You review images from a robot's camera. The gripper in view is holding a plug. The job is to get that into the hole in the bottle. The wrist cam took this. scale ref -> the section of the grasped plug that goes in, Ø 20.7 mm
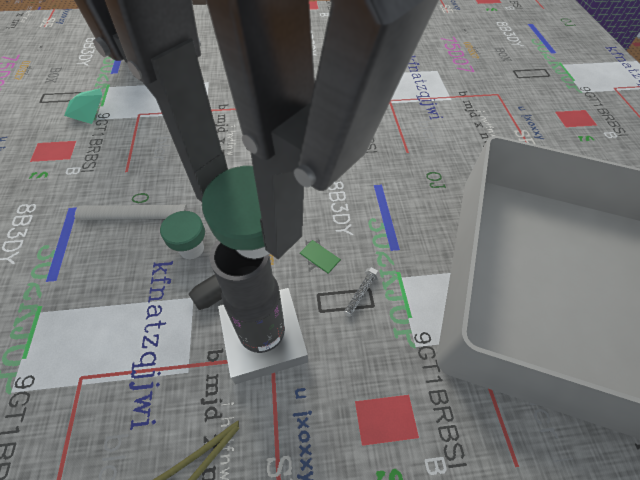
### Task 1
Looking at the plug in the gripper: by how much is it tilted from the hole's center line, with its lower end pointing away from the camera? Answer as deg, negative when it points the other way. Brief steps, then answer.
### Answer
If it were straight, the plug would be seen about 35° from end-on
It's seen about 27° from end-on
Its rear end leans 35 - 27 = 8° toward the camera, so its lower end points away from the camera
=> 8
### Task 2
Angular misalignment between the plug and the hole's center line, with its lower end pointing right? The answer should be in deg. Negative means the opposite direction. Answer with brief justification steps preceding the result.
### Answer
Lower end at (255, 237)
20 mm back along its center line: (248, 213)
If it were straight, that would be at (249, 206)
The difference has a component of 2.0 px left
At about 2.81 px/mm, that's 2.0 / 2.81 = 0.7 mm
Its rear end leans asin(0.7 / 20) = 2° that way, so its lower end points right
=> 2
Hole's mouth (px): (239, 254)
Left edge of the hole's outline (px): (214, 260)
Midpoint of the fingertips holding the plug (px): (247, 216)
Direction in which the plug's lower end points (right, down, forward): [-0.03, 0.43, 0.90]
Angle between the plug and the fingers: 8 degrees
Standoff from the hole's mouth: 11.4 mm
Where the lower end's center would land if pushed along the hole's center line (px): (258, 252)
